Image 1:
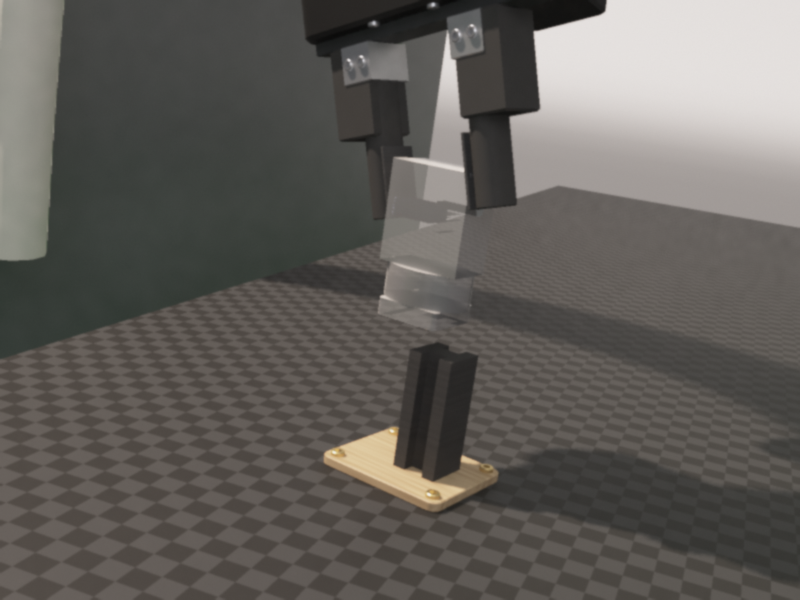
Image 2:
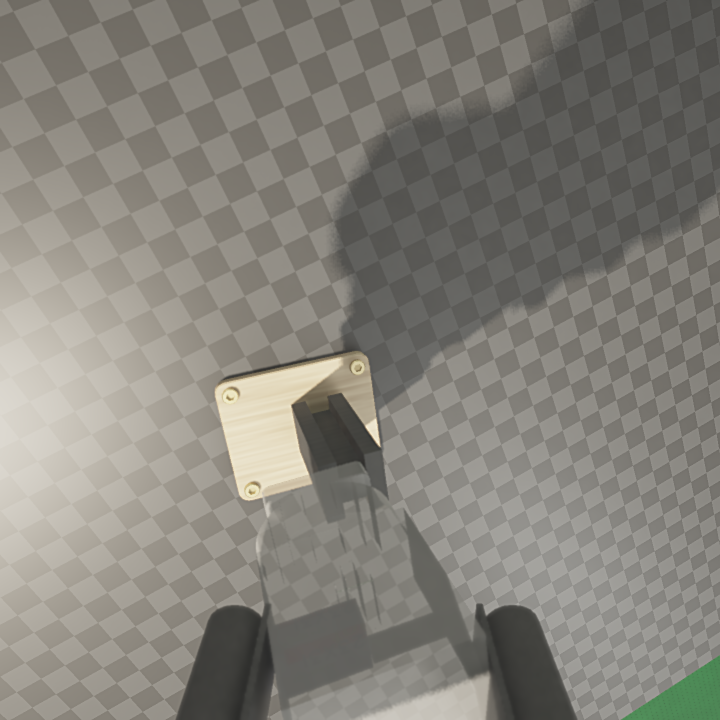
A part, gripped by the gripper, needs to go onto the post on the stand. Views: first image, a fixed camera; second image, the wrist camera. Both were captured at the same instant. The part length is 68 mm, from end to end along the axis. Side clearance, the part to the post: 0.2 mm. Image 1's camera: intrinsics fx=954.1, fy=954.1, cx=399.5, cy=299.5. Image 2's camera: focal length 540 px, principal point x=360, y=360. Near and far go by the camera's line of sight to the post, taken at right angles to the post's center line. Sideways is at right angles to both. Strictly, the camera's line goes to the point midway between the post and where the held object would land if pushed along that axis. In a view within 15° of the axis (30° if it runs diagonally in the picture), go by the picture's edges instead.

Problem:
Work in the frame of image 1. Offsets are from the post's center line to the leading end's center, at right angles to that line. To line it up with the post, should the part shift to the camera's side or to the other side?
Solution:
the camera's side
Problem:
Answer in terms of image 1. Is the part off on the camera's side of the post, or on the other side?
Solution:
the other side
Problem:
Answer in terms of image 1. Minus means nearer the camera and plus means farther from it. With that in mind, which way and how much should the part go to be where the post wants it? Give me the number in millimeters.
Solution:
-8.2 mm
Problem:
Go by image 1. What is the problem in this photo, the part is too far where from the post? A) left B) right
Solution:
A
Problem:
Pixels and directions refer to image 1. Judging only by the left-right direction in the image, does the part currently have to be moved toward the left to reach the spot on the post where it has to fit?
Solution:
No
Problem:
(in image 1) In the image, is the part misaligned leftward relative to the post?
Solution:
Yes
